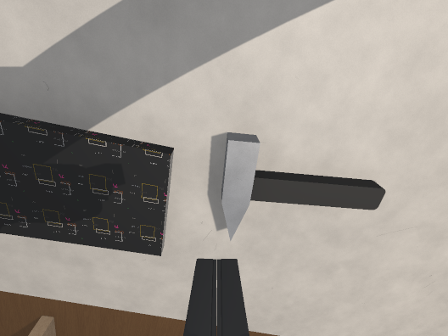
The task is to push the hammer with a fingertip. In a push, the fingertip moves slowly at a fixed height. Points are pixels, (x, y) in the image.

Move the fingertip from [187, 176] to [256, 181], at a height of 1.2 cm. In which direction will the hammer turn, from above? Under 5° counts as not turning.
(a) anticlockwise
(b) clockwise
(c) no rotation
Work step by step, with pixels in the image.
In the image, it goes mostly right.
The center of mass is at [243, 182].
The push's line passes through the center of mass.
Pushing right, through the center of mass, slides it with almost no turn.
Answer: c
